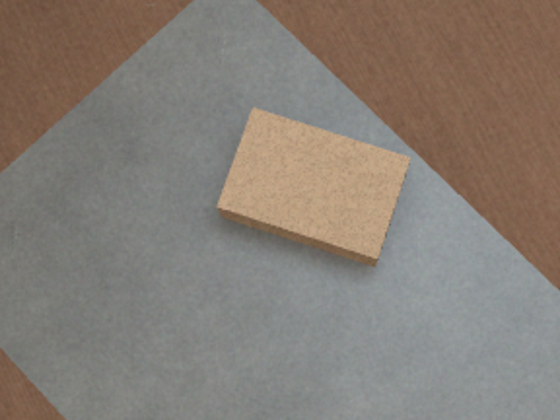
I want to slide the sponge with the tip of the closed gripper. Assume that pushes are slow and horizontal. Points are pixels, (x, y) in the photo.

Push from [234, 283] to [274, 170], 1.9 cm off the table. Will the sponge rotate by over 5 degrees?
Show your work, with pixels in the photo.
In the photo, it goes mostly up.
The center of mass is at [314, 187].
The push's line passes left of the center of mass.
Pushing up, left of the center of mass, turns it clockwise.
Answer: Yes
